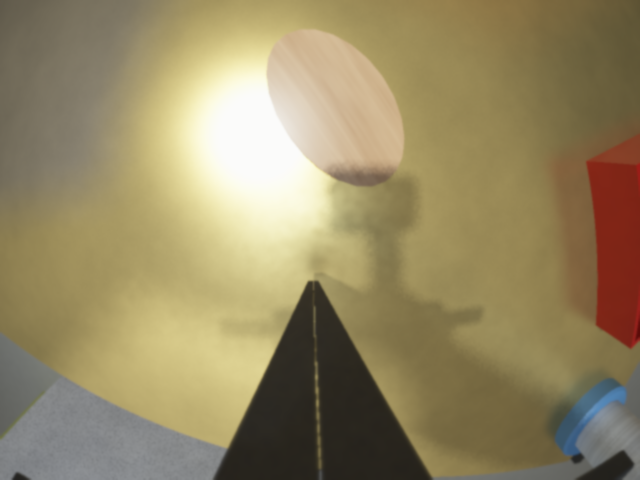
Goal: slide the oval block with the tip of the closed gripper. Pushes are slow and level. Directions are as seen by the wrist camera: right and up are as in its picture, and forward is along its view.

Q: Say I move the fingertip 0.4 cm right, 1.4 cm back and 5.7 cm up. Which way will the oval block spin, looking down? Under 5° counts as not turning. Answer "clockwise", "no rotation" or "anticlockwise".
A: no rotation
